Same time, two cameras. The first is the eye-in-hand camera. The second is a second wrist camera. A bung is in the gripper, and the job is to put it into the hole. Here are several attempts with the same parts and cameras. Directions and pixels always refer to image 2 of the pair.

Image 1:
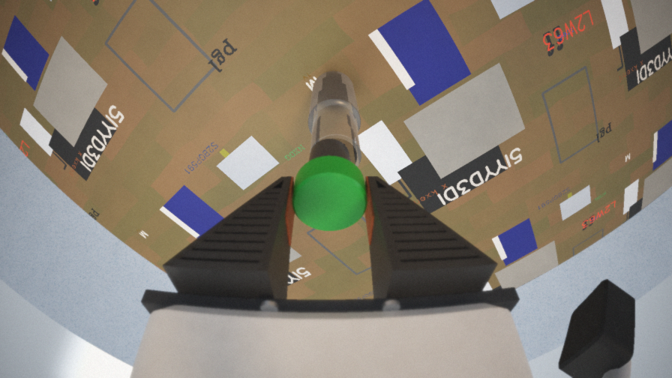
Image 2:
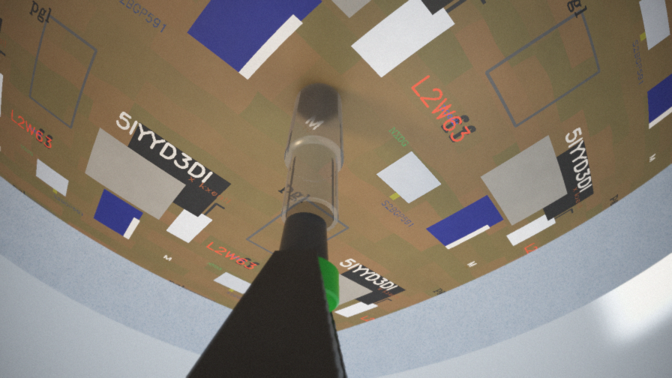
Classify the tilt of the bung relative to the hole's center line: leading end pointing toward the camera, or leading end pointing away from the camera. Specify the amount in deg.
0 degrees
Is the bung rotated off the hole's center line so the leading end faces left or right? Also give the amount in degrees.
0 degrees
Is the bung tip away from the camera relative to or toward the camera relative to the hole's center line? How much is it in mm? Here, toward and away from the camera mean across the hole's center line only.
away, 4 mm
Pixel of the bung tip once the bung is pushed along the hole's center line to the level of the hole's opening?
(305, 222)

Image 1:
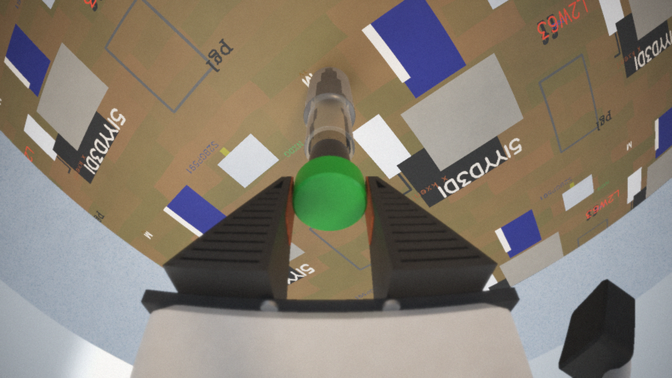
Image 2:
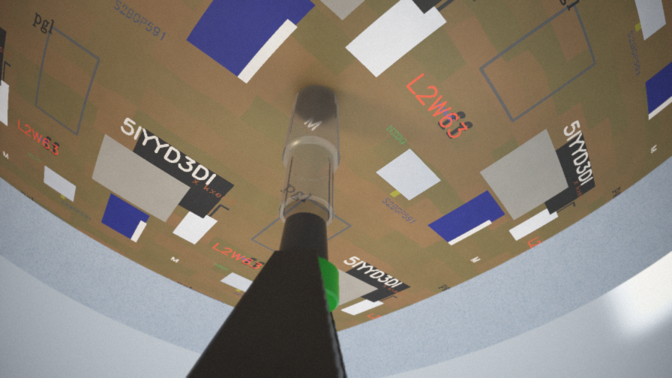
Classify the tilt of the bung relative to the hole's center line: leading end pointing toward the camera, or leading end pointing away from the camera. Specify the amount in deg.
0 degrees
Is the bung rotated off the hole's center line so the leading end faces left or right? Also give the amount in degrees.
0 degrees
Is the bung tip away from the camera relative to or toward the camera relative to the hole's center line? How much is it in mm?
0 mm
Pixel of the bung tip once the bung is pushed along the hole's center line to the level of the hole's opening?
(306, 215)
